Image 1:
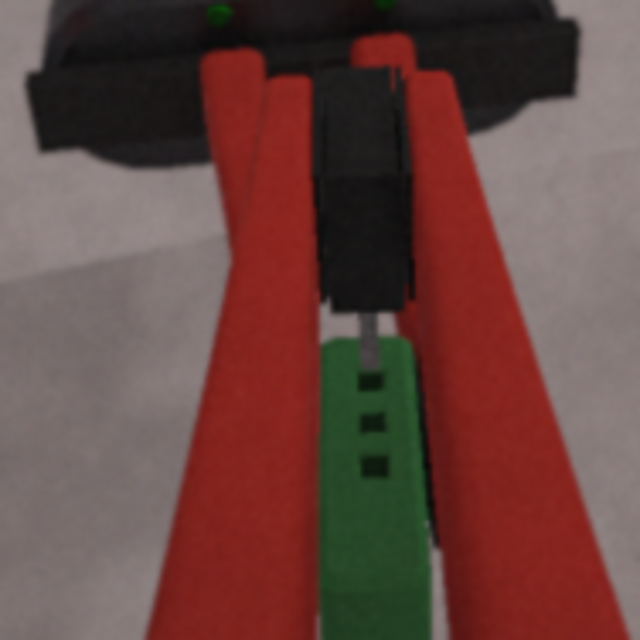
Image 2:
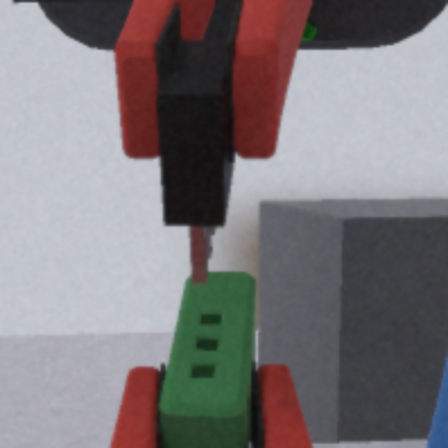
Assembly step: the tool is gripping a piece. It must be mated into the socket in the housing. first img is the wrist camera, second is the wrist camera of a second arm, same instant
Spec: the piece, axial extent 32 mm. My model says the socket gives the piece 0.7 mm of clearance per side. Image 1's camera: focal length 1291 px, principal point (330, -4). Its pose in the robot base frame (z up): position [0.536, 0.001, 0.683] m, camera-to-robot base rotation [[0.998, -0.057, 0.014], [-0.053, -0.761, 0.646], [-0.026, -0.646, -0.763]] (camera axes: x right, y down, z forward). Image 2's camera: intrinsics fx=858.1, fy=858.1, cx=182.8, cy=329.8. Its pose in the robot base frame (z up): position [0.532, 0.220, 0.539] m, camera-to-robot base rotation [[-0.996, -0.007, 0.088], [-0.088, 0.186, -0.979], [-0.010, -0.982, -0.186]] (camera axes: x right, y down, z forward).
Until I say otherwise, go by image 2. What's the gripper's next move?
It's lined up and straight, so slide it straight in.

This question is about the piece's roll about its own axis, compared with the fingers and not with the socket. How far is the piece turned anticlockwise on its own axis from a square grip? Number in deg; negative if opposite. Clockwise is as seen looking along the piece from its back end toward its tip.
0

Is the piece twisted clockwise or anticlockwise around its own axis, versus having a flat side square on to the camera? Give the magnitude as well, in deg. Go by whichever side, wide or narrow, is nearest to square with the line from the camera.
clockwise, 6°
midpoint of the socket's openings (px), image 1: (371, 420)
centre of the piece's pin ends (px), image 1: (367, 320)
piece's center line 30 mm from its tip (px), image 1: (359, 127)
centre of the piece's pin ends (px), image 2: (204, 254)
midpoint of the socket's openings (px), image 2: (207, 342)
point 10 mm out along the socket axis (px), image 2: (205, 294)
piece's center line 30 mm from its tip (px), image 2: (198, 74)
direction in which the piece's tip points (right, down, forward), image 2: [0.04, 0.83, 0.56]
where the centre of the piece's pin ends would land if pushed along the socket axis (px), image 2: (207, 342)
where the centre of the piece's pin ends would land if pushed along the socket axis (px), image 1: (371, 420)
